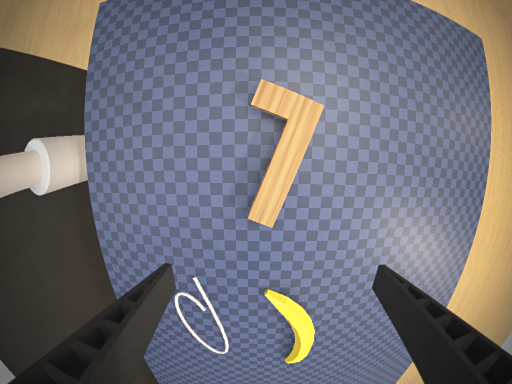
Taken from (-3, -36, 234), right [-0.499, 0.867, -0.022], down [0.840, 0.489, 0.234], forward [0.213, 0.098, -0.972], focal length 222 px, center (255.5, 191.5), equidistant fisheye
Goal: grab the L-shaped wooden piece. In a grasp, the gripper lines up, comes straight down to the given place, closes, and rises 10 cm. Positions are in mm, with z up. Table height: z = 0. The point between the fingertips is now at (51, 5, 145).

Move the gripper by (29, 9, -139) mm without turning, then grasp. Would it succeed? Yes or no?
No

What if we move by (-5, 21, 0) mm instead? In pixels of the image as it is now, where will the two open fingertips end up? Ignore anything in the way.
(213, 289) and (401, 281)

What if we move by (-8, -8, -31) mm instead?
(184, 233) and (353, 235)
